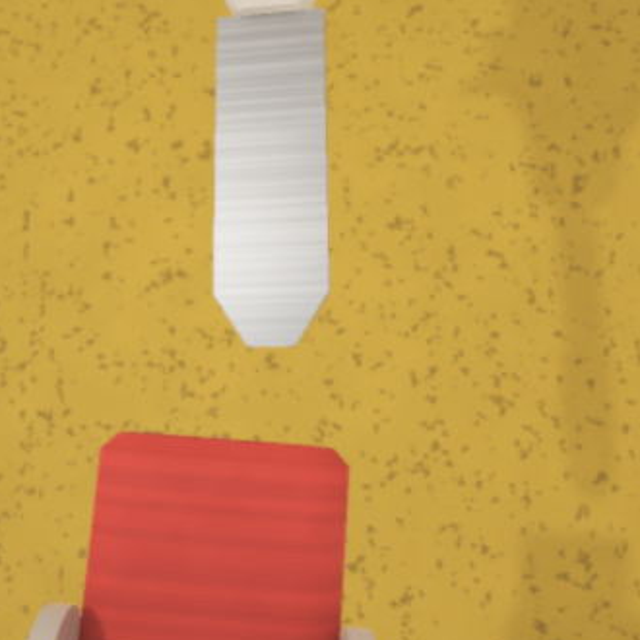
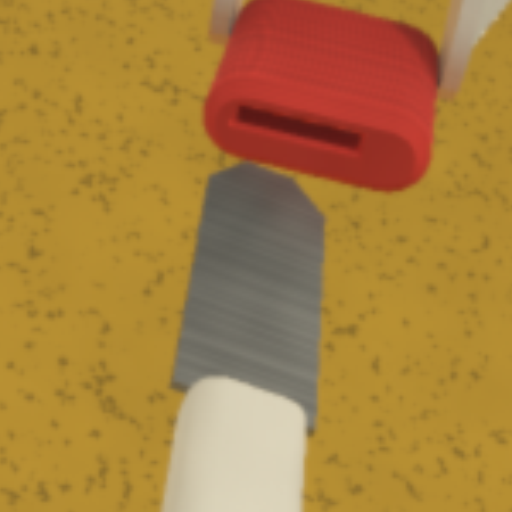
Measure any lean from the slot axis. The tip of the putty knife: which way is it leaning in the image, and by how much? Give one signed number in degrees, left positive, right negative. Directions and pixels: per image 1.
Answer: -4.6°
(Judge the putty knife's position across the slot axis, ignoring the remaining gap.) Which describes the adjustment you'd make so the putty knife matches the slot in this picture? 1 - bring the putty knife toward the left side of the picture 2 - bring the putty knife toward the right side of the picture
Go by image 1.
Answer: 1
